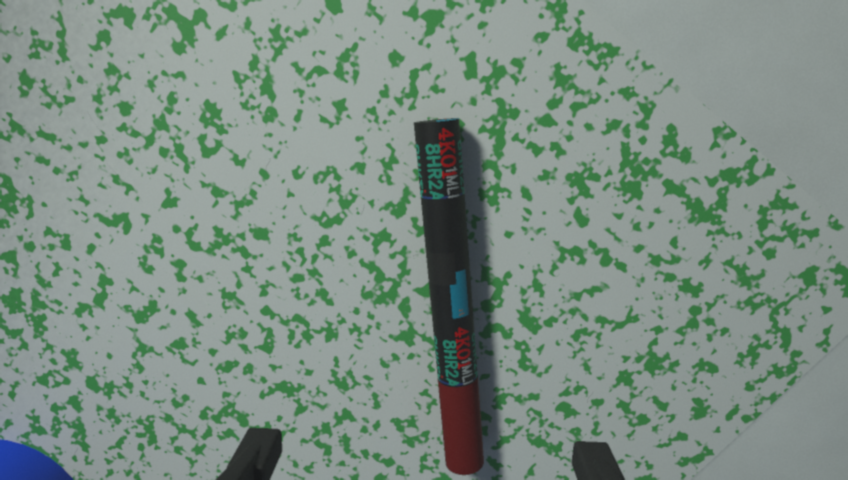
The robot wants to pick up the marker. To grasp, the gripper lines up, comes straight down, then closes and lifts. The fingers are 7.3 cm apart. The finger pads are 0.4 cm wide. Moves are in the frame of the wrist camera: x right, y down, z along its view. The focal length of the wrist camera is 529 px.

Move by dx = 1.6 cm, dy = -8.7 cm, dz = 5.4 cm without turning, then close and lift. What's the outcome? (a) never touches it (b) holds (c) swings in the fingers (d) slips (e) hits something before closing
b
